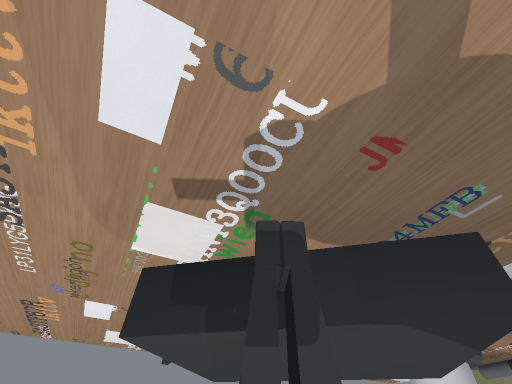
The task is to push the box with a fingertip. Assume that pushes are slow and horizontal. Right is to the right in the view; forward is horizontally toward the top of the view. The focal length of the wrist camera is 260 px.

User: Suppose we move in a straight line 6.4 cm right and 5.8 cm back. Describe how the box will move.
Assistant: It slides, and turns clockwise by about 20° (seen from above).

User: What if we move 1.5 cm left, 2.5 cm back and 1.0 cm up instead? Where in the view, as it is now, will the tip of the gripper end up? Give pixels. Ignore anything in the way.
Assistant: [244, 282]
